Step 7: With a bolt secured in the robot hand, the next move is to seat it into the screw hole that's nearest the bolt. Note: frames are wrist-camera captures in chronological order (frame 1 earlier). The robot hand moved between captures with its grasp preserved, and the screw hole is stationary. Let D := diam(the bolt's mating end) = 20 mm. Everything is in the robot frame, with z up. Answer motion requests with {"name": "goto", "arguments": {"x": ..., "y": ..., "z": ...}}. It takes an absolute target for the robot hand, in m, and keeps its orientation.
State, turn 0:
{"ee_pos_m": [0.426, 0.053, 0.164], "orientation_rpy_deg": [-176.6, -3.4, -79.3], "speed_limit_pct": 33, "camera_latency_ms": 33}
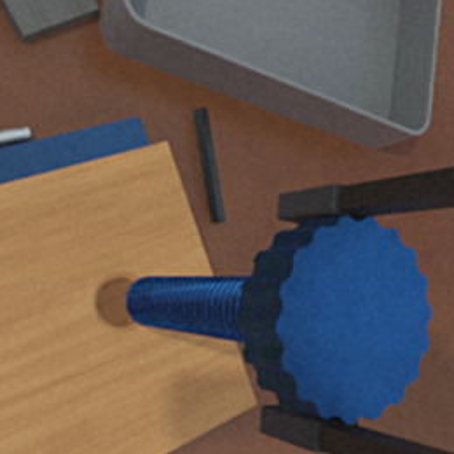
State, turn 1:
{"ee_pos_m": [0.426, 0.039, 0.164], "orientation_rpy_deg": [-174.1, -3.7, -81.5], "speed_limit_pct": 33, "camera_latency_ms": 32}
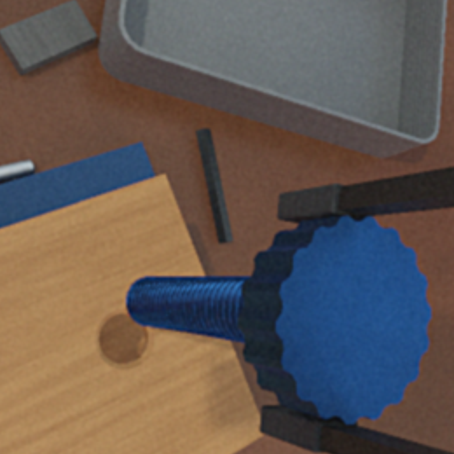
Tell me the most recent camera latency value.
32 ms

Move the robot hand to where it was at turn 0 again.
{"name": "goto", "arguments": {"x": 0.426, "y": 0.053, "z": 0.164}}
